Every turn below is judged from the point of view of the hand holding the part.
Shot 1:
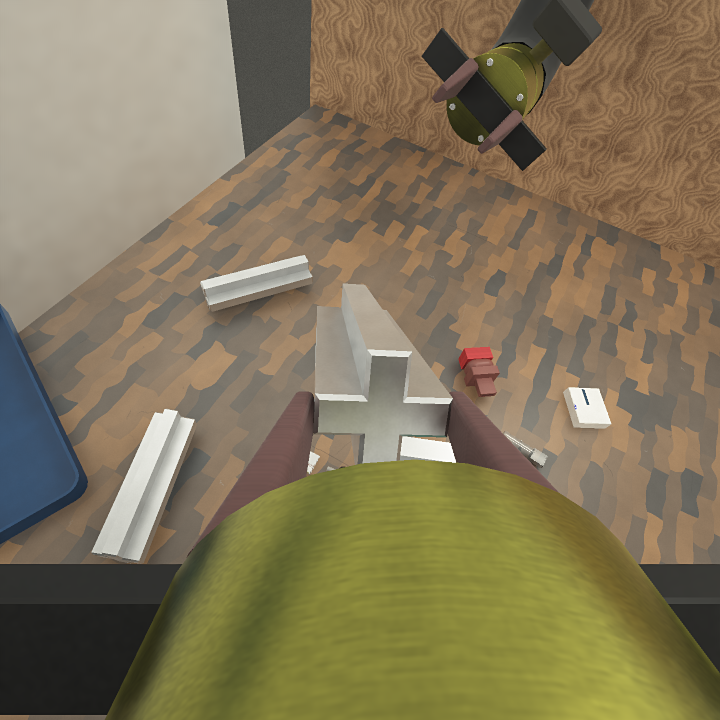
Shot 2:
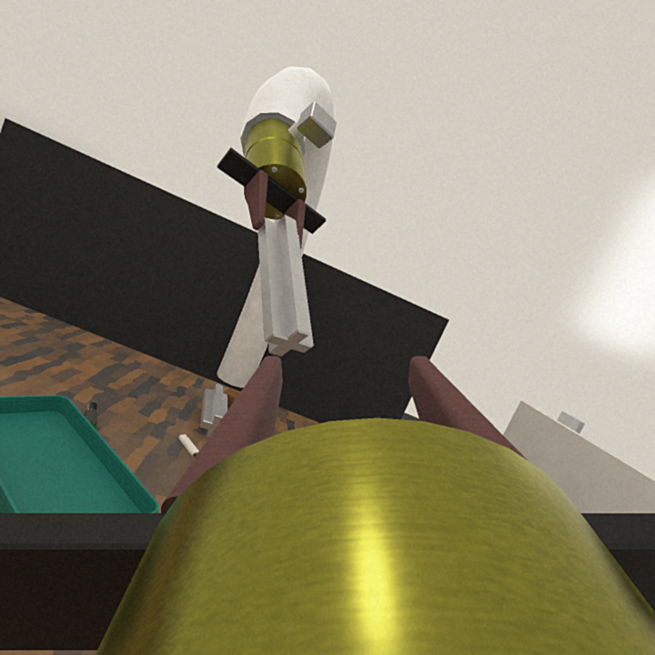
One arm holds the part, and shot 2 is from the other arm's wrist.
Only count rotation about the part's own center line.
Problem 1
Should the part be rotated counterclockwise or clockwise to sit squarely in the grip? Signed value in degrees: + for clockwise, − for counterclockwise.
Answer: -4
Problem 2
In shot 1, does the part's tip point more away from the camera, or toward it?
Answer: away
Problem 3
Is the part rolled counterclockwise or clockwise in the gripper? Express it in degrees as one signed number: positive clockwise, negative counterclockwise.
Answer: 4
